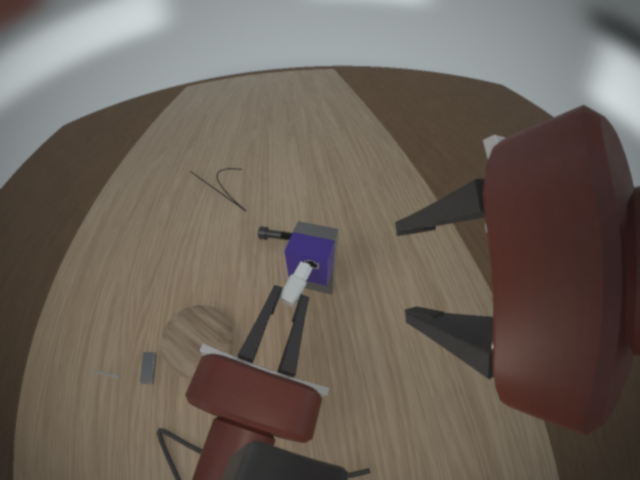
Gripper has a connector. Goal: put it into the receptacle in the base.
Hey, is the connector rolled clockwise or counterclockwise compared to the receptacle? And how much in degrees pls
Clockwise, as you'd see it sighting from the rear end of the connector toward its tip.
Unclear from this view: somewhere between 25 deg clockwise and 6 deg counterclockwise. A closer look or another angle would help.
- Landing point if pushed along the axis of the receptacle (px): x=307, y=263
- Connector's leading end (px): x=306, y=265
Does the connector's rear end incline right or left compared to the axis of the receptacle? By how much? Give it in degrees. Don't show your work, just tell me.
Left, 7 deg
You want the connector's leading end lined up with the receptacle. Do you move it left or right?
Right
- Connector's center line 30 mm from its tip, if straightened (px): x=295, y=293
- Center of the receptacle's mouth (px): x=311, y=264
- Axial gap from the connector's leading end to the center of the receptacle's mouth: 3.4 mm
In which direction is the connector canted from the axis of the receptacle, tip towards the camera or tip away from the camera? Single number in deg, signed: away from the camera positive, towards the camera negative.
-9
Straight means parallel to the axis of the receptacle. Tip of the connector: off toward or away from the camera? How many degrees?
Toward, 9°
